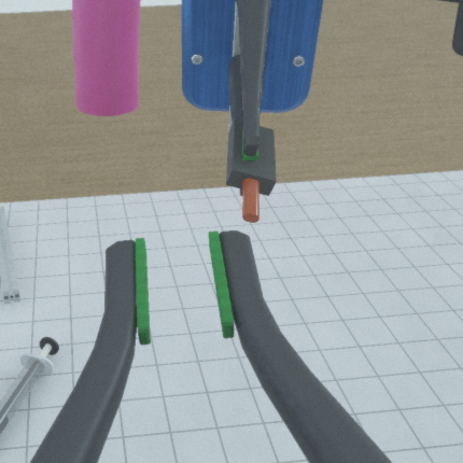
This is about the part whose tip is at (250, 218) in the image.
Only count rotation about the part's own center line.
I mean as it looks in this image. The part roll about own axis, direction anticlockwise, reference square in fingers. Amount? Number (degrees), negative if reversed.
-15

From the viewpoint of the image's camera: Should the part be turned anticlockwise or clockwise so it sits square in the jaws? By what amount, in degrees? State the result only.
15° anticlockwise
